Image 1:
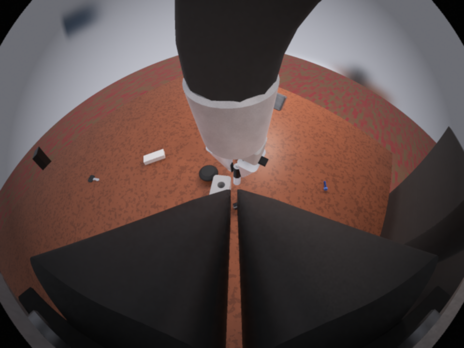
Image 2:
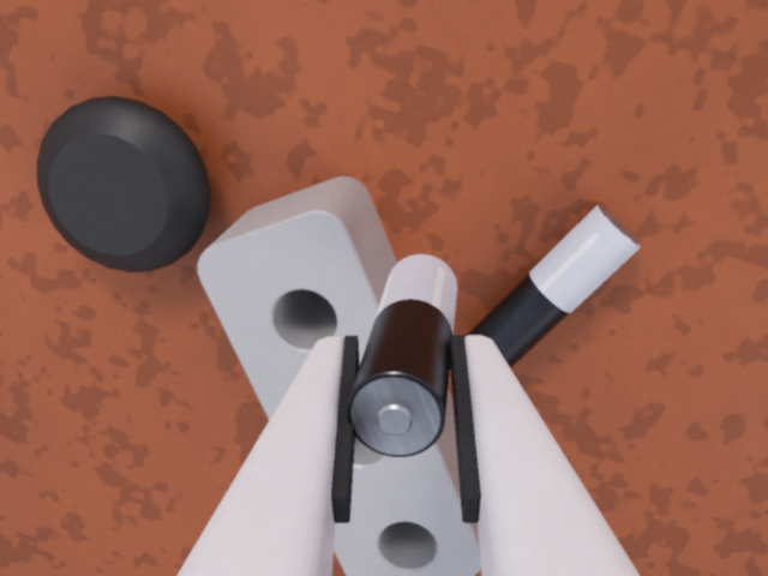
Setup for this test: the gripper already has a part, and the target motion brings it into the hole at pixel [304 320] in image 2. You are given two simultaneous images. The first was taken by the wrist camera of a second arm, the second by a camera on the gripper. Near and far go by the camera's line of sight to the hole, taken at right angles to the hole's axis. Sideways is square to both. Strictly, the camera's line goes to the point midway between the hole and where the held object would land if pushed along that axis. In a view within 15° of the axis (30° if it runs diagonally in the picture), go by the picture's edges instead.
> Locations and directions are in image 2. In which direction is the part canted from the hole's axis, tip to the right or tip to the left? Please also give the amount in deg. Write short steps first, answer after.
Tip at (422, 286)
50 mm back along its center line: (395, 417)
If it were straight, that would be at (391, 415)
The difference has a component of 4.3 px to the right
At about 6.96 px/mm, that's 4.3 / 6.96 = 0.6 mm
Its tail end leans asin(0.6 / 50) = 1° that way, so its tip points to the left
Answer: 1 degree left
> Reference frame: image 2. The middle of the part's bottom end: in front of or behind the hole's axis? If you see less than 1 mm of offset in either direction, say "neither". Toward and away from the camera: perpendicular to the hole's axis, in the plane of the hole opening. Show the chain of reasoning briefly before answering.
Image 2: tip at (422, 286), hole at (304, 320)
Image 1: tip at (236, 182), hole at (221, 184)
Let g be the gap along the axis, d the offset away from image 2's camera, and s the offset to the right in image 2
s ≈ 20.7 mm
In image 2 it looks -17.8 mm out along the axis: 0.47 g + 0.88 d - 0.11 s = -17.8
In image 1 it looks 1.1 mm out along the axis: 0.54 g - 0.43 d - 0.73 s = 1.1
Solving: g = 11.2 mm, d = -23.6 mm
Answer: In front
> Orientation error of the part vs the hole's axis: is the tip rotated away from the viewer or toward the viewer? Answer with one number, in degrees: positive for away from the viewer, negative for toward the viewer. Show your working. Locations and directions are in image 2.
Tip at (422, 286)
50 mm back along its center line: (395, 417)
If it were straight, that would be at (391, 415)
The difference has a component of 0.4 px away from the viewer
At about 6.0 px/mm, that's 0.4 / 6.0 = 0.1 mm
Its tail end leans asin(0.1 / 50) = 0° that way
Answer: 0
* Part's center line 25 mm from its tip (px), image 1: (237, 174)
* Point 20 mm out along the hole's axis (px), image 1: (220, 179)
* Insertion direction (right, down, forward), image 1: [0.02, 0.59, 0.81]
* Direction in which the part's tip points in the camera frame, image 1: [0.01, 0.58, 0.81]
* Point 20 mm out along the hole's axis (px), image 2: (281, 360)
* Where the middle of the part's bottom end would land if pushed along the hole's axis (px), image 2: (426, 267)
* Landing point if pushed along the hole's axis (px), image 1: (236, 185)
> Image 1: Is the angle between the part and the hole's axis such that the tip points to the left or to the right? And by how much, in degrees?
0 degrees
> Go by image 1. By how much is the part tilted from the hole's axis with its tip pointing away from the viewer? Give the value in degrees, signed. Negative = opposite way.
1
